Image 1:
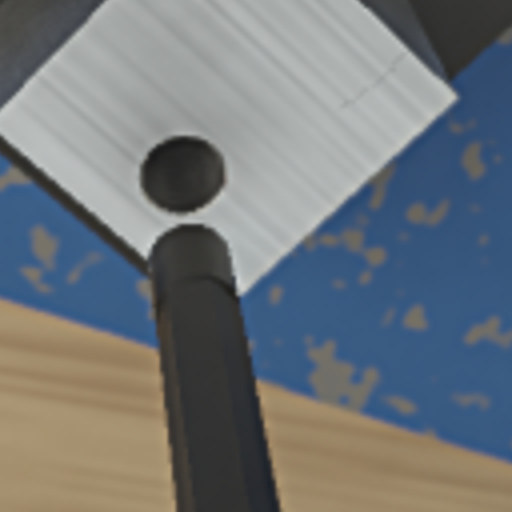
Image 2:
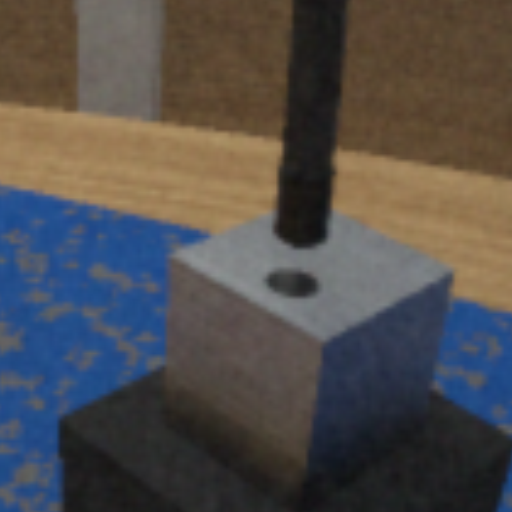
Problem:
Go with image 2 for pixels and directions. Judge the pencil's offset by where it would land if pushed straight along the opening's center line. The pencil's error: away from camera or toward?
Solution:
Toward the camera.
